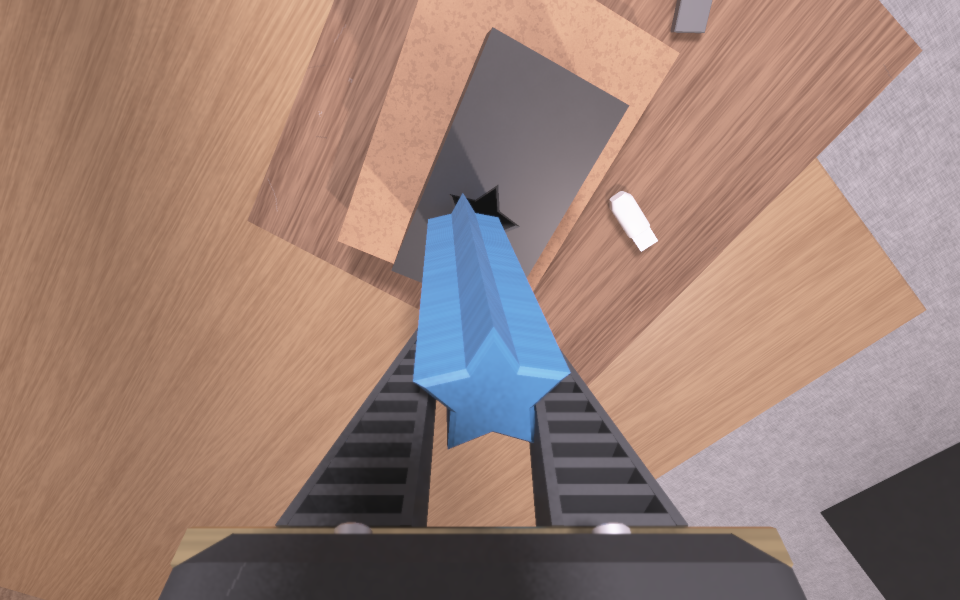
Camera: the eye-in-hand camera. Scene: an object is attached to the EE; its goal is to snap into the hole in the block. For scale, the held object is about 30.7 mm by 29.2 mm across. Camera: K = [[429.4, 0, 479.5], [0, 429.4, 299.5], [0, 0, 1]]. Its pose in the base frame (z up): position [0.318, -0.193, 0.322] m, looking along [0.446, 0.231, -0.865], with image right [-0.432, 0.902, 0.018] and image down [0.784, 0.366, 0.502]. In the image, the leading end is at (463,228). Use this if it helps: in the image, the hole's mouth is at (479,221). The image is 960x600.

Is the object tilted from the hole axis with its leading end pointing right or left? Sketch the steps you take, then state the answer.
Leading end at (463,228)
50 mm back along its center line: (470,270)
If it were straight, that would be at (461,280)
The difference has a component of 9.5 px right
At about 2.91 px/mm, that's 9.5 / 2.91 = 3.3 mm
Its rear end leans asin(3.3 / 50) = 4° that way, so its leading end points left
Final answer: Left
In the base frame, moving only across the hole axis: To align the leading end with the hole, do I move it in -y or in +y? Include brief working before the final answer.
Move right ≈ 7.3 mm, along [-0.43, 0.90, 0.00]
Move away from the camera ≈ -0.5 mm, along [0.90, 0.43, 0.00]
y: 7.3 × 0.9 + -0.5 × 0.43 = 6.4 mm
Final answer: +y
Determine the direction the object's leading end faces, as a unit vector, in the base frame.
[0.10, -0.03, -0.99]
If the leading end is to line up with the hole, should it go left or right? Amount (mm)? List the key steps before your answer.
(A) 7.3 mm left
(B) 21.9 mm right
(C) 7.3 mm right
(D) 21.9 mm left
Leading end at (463,228), hole at (479,221)
Gap along the axis ≈ 7.4 mm
Pushed straight in, it lands at (463,222)
Its miss has a component of 15.8 px left
Scale that way ≈ 2.17 px/mm
Offset = 15.8 / 2.17 = 7.3 mm
Final answer: C
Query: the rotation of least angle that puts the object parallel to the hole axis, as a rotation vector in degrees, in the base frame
[2, 6, 0]
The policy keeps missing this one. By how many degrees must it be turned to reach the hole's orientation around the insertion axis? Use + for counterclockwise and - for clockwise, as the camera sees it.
-26°
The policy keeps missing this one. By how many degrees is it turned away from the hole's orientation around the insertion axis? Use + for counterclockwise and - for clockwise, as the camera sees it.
26°
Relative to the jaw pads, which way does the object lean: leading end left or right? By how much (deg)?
Left, 5°
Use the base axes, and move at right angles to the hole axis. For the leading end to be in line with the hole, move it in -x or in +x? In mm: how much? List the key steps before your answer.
Move right ≈ 7.3 mm, along [-0.43, 0.90, 0.00]
Move away from the camera ≈ -0.5 mm, along [0.90, 0.43, 0.00]
x: 7.3 × -0.43 + -0.5 × 0.9 = -3.6 mm
Final answer: -x, 3.6 mm
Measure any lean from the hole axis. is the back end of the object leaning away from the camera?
no
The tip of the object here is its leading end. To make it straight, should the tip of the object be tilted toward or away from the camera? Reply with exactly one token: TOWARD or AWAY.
TOWARD
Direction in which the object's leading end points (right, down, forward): [-0.08, -0.43, 0.90]
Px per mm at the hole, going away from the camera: 2.1
